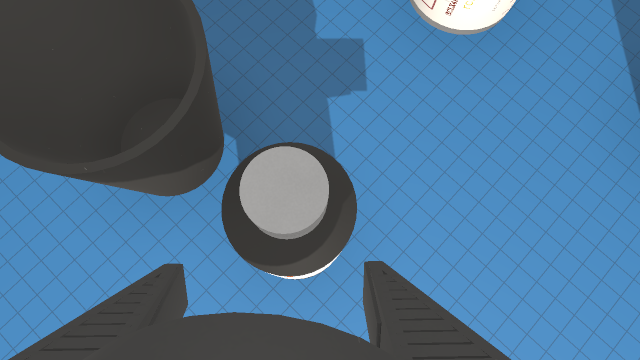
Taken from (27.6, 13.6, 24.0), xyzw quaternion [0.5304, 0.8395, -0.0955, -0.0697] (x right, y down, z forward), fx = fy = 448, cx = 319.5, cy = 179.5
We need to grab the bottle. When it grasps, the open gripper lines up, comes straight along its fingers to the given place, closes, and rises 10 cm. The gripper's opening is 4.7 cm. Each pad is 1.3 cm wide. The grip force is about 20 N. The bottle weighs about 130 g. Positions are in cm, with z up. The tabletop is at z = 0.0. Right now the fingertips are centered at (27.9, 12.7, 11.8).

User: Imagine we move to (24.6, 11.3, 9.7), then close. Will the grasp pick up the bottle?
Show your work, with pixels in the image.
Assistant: Open fingertips: (217, 172) and (360, 171)
Their height above the table: 9.7 cm
Way in: clear.
The fingers overlap it by 1.3 cm from their tips.
Width at the pads: 2.7 cm
Once gripped, the pads press on it head-on.
Weight: about 130 g
Center of mass: (292, 218)
The pads can hold that.
Answer: Yes
